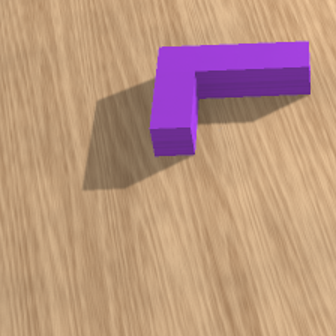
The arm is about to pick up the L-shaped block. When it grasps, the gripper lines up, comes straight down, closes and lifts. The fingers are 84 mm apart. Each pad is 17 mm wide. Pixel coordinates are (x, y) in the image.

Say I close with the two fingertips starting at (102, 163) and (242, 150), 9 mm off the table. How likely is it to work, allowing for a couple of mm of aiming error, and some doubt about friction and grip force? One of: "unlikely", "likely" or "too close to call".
too close to call
